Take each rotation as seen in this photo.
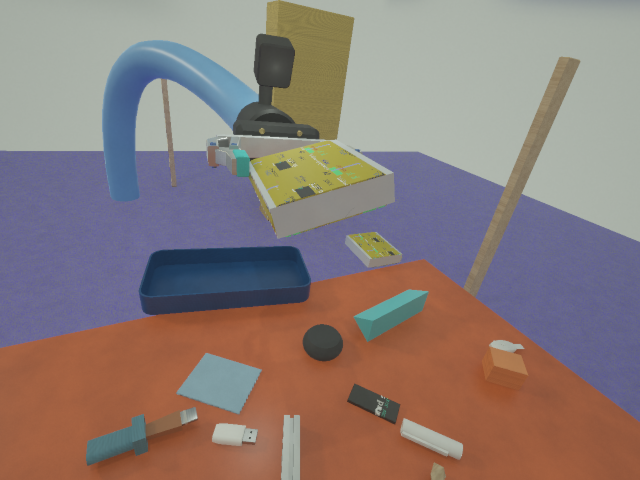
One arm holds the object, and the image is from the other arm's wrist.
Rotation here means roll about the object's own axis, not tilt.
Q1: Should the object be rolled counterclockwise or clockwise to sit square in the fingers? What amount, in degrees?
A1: 16.2° clockwise
